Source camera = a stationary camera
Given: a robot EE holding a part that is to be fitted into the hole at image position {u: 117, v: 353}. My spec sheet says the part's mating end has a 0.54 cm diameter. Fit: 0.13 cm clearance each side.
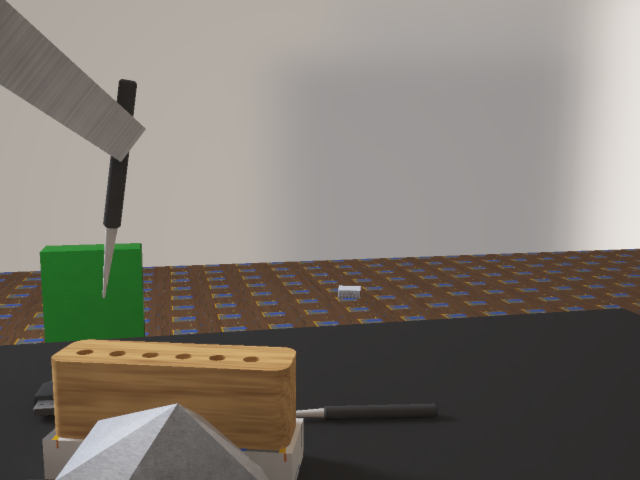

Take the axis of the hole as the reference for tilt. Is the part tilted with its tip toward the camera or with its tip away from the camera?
It's tilted 5° with its tip away from the camera.
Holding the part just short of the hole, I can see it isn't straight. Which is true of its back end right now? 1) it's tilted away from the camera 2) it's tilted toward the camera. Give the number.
2
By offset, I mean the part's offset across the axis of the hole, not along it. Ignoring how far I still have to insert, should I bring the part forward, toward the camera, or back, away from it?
I should bring it back.
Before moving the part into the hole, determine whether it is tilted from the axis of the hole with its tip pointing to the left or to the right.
Left
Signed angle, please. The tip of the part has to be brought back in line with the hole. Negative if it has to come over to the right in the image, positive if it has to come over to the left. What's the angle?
-8°
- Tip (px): (103, 297)
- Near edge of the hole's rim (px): (117, 356)
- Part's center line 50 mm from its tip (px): (115, 190)
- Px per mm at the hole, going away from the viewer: 0.7
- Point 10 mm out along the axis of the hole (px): (116, 333)
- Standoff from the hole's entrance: 28.7 mm
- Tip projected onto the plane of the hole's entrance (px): (106, 357)
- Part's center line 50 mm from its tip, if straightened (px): (98, 188)
